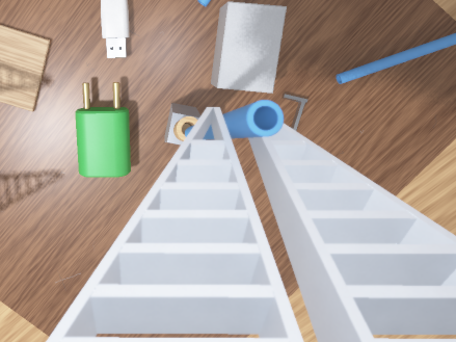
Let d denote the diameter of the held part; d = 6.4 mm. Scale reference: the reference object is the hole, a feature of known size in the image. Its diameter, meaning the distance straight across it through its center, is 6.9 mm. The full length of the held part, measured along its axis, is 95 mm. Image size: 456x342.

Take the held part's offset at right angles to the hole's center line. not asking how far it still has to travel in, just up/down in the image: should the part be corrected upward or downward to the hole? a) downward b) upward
b
